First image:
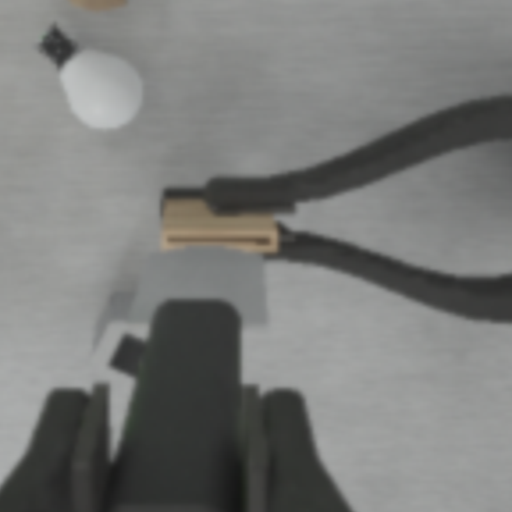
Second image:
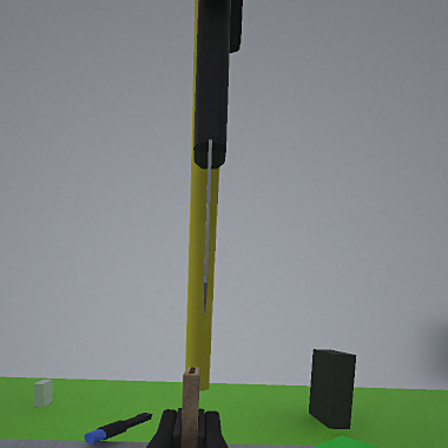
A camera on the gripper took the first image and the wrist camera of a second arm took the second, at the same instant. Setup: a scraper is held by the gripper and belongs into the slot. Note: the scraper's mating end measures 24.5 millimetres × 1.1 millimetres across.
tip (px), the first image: (208, 247)
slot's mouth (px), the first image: (219, 240)
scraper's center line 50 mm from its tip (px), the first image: (198, 318)
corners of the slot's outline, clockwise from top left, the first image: (167, 235), (271, 236), (271, 244), (167, 243)
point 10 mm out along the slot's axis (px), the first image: (220, 250)
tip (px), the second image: (204, 311)
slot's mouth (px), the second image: (192, 370)
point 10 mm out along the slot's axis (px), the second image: (193, 342)
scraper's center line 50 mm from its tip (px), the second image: (209, 174)
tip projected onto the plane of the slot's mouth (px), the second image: (202, 369)
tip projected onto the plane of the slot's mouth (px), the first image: (207, 225)
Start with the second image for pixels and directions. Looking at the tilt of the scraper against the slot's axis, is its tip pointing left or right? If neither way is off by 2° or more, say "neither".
neither
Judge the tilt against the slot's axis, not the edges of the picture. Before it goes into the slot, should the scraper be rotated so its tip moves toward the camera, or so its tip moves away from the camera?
It should be rotated so its tip moves away from the camera.
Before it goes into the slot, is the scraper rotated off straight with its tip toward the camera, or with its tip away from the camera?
It's rotated with its tip toward the camera.
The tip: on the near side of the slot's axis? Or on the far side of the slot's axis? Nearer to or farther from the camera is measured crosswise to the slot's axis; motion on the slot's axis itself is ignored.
far side
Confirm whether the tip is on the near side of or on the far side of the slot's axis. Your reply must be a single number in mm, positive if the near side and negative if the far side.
-2.9
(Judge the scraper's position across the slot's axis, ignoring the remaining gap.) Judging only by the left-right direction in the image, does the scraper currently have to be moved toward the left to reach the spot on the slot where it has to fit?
Yes
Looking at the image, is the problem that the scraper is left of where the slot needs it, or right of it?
It's right of it.
